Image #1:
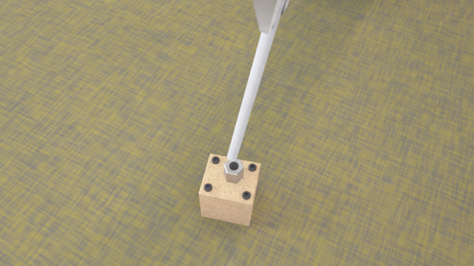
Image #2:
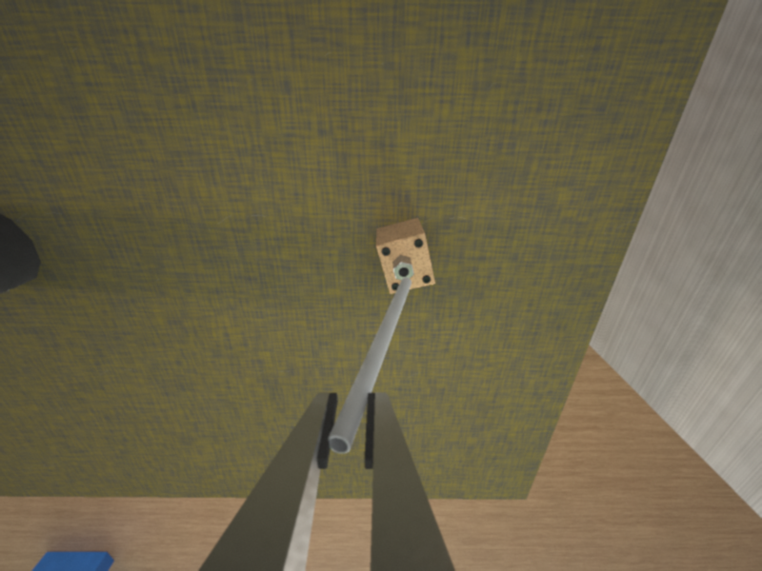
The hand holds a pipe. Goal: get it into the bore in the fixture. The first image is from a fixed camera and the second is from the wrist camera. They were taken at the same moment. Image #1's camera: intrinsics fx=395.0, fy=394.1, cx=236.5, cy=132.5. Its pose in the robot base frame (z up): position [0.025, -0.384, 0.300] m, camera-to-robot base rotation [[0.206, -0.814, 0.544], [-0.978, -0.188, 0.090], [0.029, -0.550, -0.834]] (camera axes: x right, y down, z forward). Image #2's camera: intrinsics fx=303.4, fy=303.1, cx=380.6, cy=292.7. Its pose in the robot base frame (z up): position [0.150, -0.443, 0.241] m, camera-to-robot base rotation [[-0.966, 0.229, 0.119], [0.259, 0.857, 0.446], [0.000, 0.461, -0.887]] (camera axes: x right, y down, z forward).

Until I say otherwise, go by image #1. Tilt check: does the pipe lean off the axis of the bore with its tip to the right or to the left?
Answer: left

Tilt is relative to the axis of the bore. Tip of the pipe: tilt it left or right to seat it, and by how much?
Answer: Right by 9.1°

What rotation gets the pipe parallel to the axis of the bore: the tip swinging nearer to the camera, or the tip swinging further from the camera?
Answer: further
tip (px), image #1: (232, 157)
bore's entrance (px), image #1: (233, 166)
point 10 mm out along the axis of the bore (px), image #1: (234, 158)
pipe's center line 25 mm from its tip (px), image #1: (239, 132)
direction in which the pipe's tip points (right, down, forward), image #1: [-0.19, 0.67, 0.72]
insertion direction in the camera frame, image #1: [-0.03, 0.55, 0.83]
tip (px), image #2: (406, 282)
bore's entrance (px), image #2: (403, 272)
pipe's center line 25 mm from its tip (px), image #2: (399, 298)
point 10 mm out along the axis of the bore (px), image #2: (404, 278)
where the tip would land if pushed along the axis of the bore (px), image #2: (404, 274)
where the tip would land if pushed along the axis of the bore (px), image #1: (231, 166)

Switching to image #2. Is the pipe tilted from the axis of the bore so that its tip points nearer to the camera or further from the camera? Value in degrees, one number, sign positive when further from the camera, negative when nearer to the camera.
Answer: 6.5

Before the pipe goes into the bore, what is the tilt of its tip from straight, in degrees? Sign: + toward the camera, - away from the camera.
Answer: -6.5°
